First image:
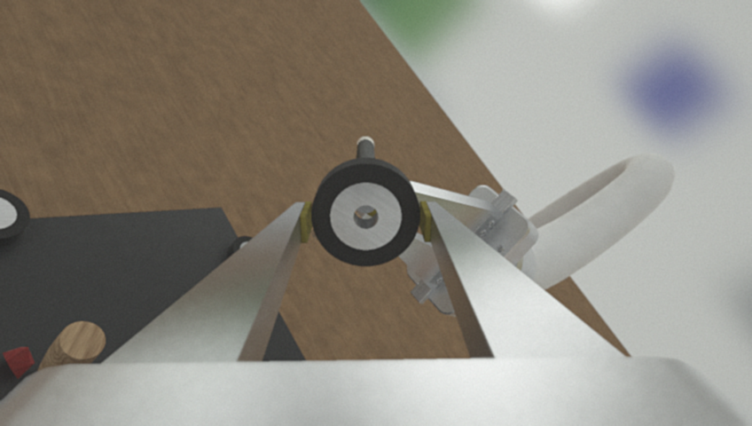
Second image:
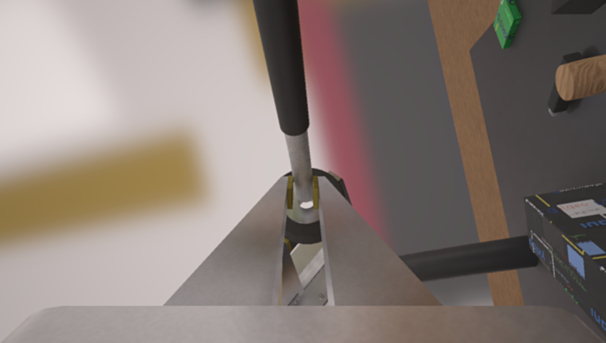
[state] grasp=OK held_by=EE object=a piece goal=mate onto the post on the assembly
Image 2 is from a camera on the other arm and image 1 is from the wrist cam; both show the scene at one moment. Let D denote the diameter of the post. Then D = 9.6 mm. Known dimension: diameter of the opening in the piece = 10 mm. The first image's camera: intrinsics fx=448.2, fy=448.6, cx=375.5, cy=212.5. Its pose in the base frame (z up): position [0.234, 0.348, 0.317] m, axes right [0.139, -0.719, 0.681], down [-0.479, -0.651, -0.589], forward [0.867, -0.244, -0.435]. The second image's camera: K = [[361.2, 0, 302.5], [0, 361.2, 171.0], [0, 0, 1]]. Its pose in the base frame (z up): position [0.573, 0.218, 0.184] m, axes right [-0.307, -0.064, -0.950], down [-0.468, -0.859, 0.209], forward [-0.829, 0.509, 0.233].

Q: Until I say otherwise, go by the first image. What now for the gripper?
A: It's lined up and straight, so push it straight on.
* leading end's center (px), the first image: x=365, y=207
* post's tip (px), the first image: x=365, y=202
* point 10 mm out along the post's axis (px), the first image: x=365, y=210
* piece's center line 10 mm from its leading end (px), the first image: x=365, y=215
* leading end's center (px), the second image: x=306, y=200
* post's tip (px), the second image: x=305, y=194
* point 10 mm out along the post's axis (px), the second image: x=306, y=202
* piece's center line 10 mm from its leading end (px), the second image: x=307, y=207
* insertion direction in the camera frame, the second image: [-0.08, -0.50, -0.86]
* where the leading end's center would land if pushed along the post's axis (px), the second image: x=305, y=194
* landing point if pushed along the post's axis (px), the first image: x=365, y=202
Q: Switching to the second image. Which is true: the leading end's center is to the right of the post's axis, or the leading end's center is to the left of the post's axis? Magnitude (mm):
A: 0 mm
